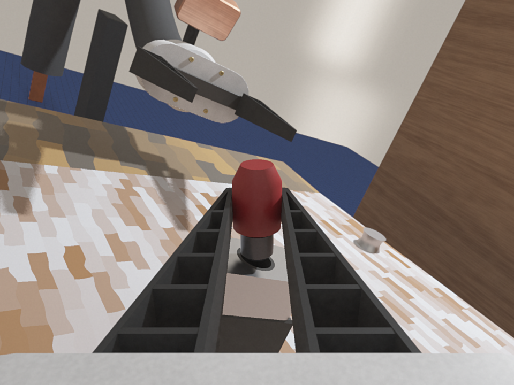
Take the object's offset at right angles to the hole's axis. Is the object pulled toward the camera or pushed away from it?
pulled
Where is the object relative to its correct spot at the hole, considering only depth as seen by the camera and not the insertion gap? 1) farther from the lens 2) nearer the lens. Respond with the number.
2
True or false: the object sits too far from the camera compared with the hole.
False
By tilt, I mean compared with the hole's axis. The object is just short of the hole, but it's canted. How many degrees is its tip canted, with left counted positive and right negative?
-20°
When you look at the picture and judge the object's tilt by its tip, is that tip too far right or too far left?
The tip is too far right.
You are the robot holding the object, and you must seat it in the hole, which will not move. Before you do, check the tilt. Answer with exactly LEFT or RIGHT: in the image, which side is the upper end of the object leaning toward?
LEFT
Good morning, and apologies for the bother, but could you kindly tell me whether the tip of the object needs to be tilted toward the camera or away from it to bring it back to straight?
Toward
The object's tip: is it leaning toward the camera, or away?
away
